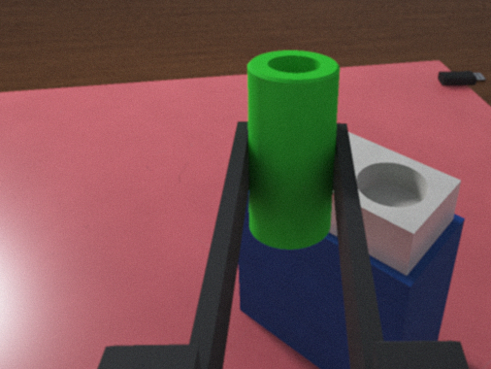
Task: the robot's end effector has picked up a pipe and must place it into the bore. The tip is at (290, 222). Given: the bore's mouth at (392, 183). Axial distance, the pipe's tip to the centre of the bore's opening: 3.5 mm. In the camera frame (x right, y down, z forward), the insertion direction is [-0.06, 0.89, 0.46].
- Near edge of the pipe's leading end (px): (284, 249)
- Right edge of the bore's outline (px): (428, 186)
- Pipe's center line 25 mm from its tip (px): (292, 151)
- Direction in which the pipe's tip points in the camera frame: [-0.05, 0.92, 0.38]
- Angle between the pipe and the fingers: 93°
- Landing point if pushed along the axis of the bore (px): (290, 231)
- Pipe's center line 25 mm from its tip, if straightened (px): (291, 155)
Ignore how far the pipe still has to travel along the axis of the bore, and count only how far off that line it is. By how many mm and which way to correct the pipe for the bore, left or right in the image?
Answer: 32.8 mm right
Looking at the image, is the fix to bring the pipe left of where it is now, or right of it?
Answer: The fix is to bring it right.
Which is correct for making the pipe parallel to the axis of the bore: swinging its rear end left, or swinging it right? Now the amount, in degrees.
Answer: 1° right
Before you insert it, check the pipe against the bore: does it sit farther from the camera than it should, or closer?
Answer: Closer
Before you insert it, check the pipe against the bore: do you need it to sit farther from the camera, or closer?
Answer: Farther
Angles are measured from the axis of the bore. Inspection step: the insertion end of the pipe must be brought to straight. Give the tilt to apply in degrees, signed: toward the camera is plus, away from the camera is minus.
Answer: -5°
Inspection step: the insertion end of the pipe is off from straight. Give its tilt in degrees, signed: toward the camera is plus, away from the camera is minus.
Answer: 5°
